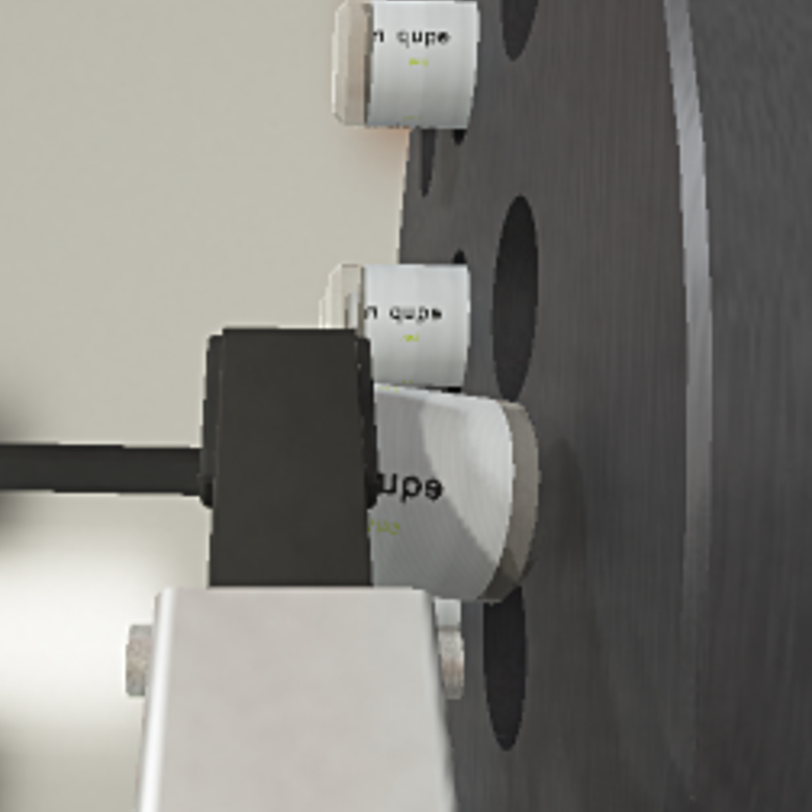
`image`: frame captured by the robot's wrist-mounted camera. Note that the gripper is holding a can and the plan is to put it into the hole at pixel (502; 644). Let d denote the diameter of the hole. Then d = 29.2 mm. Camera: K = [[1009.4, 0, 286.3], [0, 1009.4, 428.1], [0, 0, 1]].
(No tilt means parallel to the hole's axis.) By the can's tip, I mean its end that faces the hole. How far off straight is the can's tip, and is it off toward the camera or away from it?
8°, away from the camera

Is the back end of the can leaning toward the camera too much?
Yes

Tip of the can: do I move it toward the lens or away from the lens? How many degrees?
Toward the lens, 8°

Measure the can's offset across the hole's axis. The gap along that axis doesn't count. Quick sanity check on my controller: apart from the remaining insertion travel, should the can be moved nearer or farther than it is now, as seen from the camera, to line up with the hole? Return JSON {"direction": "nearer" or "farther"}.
{"direction": "farther"}

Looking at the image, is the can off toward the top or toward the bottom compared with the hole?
It's off toward the top of the image.

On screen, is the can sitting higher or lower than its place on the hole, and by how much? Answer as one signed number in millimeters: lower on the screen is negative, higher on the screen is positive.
+17.6 mm

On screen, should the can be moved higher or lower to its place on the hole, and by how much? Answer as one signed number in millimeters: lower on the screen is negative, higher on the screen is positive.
-17.6 mm

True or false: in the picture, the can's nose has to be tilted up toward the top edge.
True

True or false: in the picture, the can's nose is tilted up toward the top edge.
False

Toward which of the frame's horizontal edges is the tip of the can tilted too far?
Toward the bottom edge
